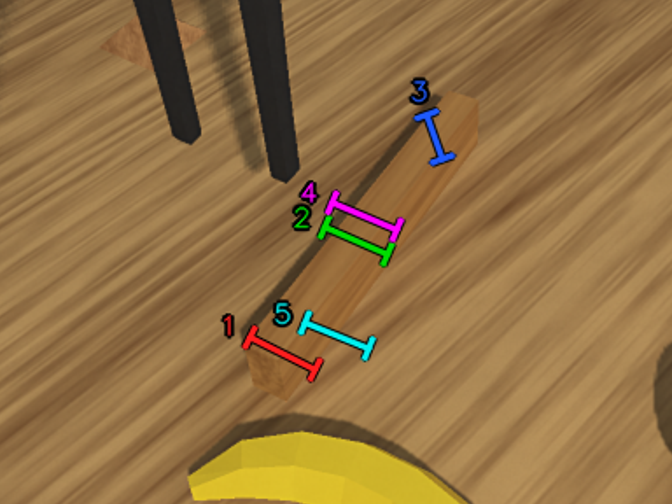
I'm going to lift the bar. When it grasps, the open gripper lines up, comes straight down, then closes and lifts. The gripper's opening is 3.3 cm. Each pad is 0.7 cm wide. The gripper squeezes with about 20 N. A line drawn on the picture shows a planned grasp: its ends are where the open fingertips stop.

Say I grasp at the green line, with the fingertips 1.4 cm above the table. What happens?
It's held firmly, and lifts cleanly.
